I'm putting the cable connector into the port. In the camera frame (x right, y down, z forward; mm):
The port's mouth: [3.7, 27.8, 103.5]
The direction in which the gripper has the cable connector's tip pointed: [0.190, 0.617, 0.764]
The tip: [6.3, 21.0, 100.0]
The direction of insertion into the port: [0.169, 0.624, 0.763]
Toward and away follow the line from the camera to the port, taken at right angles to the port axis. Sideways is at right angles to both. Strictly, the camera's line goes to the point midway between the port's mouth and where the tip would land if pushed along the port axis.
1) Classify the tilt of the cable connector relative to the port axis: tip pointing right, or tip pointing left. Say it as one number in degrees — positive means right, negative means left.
+1
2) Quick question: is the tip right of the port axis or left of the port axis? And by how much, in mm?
right, 4 mm
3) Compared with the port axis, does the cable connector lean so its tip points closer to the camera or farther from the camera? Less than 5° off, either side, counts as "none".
none
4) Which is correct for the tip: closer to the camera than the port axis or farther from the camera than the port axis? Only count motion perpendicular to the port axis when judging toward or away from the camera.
farther
